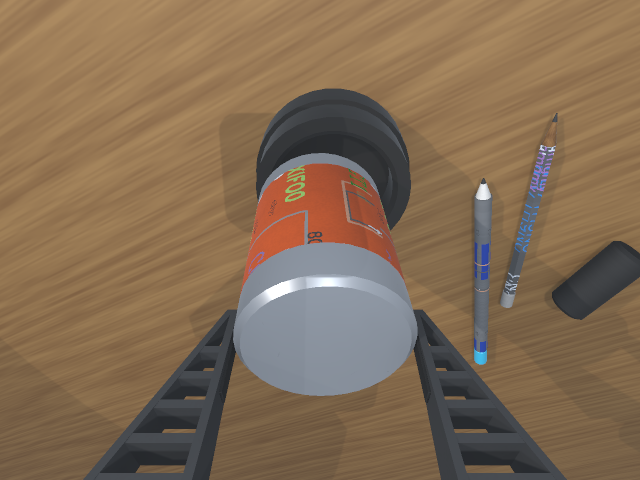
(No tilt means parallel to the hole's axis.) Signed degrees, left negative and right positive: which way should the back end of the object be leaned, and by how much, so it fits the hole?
-2°
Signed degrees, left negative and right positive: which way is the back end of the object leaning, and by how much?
+2°
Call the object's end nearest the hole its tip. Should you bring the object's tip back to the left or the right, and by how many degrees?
The right, 2°
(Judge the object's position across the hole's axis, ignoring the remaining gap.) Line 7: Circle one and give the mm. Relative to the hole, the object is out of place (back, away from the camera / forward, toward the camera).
Back, away from the camera, 2.4 mm
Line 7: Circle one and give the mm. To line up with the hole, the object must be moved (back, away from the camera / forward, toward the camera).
Forward, toward the camera, 2.4 mm
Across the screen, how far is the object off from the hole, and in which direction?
5.9 mm to the left
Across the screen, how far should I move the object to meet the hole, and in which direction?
5.9 mm to the right
